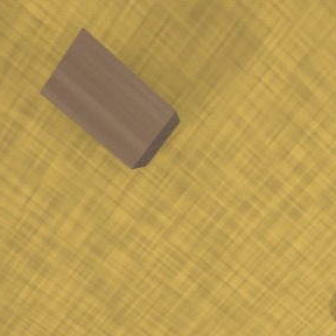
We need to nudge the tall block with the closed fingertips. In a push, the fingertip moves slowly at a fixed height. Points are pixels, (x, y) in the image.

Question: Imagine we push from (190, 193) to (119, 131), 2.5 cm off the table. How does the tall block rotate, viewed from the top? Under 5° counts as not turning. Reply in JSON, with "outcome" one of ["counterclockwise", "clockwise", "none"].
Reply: {"outcome": "clockwise"}
